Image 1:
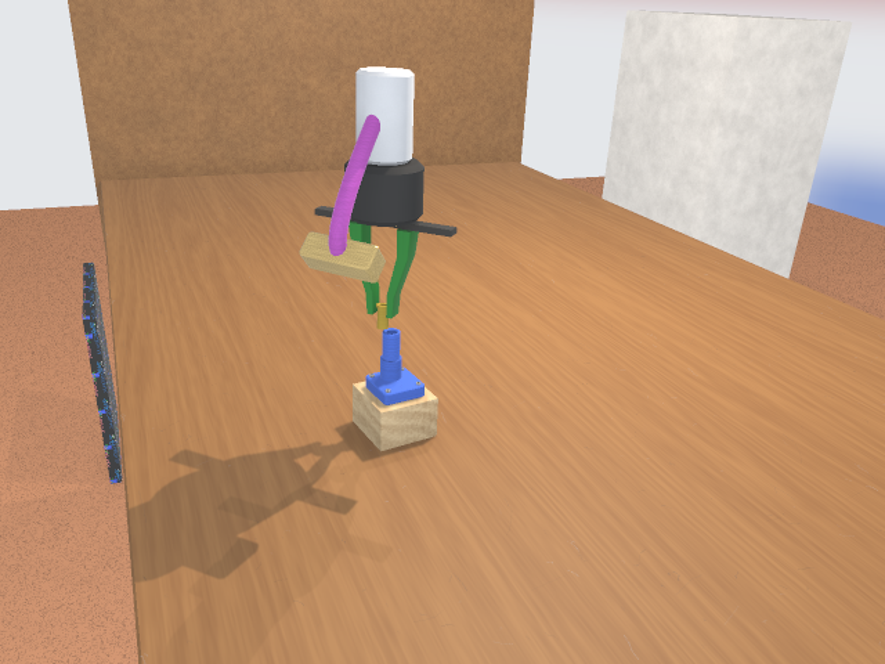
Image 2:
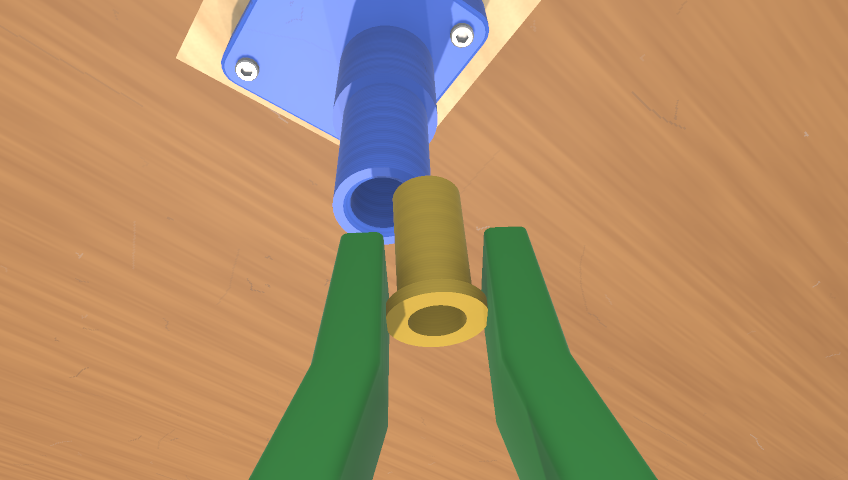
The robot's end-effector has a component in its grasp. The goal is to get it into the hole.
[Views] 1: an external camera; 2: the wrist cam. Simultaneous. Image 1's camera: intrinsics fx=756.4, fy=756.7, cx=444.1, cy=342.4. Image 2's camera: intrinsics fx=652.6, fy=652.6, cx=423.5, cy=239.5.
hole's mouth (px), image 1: [391, 331]
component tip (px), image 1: [382, 328]
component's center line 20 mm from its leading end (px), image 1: [383, 306]
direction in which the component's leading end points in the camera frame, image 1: [-0.08, 0.96, 0.26]
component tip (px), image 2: [426, 199]
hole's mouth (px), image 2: [382, 207]
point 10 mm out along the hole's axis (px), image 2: [381, 249]
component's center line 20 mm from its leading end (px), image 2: [436, 309]
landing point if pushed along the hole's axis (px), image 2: [425, 184]
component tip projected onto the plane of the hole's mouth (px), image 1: [382, 331]
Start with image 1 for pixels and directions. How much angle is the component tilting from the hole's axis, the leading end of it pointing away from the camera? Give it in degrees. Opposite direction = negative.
-9.4
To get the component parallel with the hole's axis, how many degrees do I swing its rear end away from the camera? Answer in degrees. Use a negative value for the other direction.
-9.4
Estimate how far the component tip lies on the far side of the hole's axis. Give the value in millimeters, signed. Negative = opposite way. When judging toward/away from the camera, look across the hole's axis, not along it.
-0.8
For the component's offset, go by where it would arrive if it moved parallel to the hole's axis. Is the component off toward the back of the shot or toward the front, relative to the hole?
Toward the front
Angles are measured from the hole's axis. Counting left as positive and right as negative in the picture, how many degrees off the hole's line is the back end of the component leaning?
-2.5°
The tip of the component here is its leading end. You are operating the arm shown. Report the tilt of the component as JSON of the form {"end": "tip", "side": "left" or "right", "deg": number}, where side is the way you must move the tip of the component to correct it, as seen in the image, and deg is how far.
{"end": "tip", "side": "right", "deg": 2.5}
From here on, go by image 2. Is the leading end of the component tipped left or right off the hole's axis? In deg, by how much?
left, 2.3°
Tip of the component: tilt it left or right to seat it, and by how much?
Right by 2.3°
